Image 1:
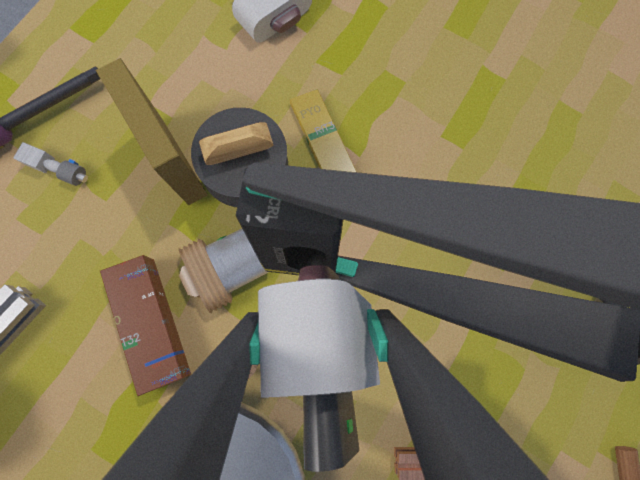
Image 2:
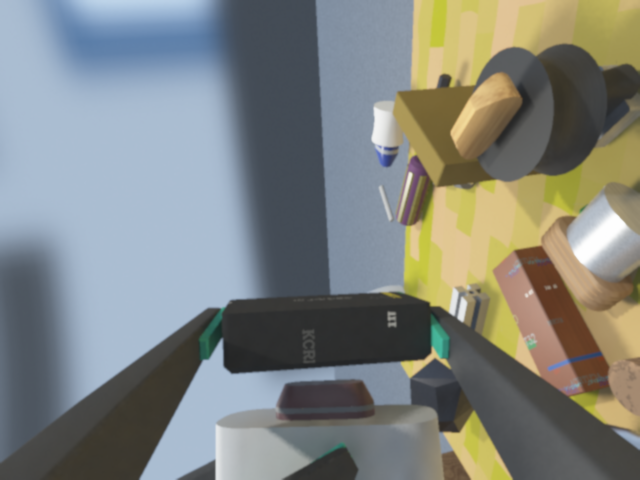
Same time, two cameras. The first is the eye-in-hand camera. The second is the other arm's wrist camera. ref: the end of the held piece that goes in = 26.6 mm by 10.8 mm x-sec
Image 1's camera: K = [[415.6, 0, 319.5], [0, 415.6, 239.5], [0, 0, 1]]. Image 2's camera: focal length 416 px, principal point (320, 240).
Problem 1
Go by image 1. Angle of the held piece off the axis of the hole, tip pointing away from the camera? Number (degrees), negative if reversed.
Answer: +1
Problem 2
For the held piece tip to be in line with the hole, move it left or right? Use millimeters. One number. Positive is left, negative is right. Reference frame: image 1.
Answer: +5.4
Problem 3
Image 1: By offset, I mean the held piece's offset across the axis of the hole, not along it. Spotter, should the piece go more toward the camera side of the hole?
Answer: No
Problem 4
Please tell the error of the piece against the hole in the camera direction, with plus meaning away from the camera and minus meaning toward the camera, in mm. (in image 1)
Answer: -4.3 mm
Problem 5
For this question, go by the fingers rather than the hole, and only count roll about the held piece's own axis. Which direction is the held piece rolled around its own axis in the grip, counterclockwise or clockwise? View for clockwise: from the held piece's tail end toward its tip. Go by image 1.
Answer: counterclockwise
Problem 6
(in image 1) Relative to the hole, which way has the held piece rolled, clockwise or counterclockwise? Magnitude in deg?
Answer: 15° counterclockwise
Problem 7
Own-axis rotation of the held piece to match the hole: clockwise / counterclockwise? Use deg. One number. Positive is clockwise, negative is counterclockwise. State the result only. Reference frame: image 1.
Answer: +15
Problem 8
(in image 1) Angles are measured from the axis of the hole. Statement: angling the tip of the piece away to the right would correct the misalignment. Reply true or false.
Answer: true
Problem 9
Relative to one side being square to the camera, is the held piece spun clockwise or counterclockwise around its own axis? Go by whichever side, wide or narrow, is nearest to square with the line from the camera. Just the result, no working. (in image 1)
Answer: counterclockwise
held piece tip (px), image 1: (320, 273)
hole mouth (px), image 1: (305, 260)
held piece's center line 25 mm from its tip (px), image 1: (326, 355)
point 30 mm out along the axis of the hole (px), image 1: (292, 353)
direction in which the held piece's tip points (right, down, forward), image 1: [-0.07, -0.95, 0.31]
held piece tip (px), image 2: (323, 382)
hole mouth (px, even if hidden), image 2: (334, 358)
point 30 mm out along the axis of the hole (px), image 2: (337, 463)
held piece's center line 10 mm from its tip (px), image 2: (325, 421)
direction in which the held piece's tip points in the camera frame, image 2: [-0.06, -0.98, 0.20]
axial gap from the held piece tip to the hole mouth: 4.8 mm
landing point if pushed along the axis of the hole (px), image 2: (322, 364)
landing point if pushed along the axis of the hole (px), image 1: (322, 259)
